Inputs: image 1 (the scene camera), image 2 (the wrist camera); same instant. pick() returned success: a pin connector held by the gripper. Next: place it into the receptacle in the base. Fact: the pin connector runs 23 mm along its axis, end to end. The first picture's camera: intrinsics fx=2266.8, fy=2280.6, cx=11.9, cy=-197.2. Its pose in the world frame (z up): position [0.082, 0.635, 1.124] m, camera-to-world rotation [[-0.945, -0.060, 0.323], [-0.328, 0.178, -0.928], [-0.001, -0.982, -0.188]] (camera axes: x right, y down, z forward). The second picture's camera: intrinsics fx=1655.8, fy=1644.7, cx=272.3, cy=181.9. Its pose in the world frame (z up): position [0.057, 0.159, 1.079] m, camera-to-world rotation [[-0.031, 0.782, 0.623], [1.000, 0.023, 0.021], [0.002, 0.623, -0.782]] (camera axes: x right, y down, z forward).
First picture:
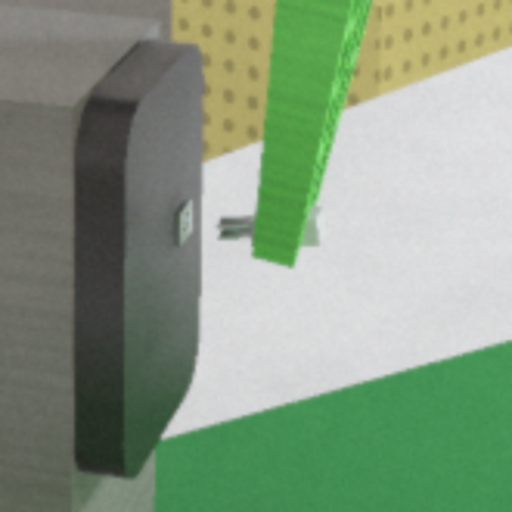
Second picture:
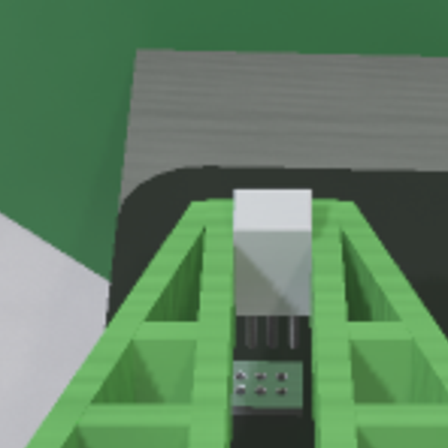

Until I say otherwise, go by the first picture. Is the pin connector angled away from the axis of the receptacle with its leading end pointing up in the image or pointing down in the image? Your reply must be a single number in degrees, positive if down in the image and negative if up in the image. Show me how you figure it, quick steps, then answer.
Leading end at [219, 228]
20 mm back along its center line: [307, 226]
If it were straight, that would be at [307, 239]
The difference has a component of 12.6 px up in the image
At about 4.59 px/mm, that's 12.6 / 4.59 = 2.7 mm
Its tail end leans asin(2.7 / 20) = 8° that way, so its leading end points down in the image
Answer: 8
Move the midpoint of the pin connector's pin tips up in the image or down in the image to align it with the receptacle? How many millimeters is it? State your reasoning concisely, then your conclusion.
Leading end at [219, 228], receptacle at [186, 222]
Gap along the axis ≈ 8.1 mm
Pushed straight in, it lands at [184, 223]
Its miss has a component of 1.4 px down in the image
Scale that way ≈ 4.51 px/mm
Offset = 1.4 / 4.51 = 0.3 mm
Answer: 0.3 mm up
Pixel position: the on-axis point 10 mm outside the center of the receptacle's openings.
[229, 227]
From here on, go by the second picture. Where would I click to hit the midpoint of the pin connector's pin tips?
[272, 337]
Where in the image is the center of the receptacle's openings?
[260, 383]
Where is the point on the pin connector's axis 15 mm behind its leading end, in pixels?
[272, 256]
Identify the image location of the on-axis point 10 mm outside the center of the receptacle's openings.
[263, 325]
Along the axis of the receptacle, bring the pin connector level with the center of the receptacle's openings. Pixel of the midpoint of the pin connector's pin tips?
[270, 384]
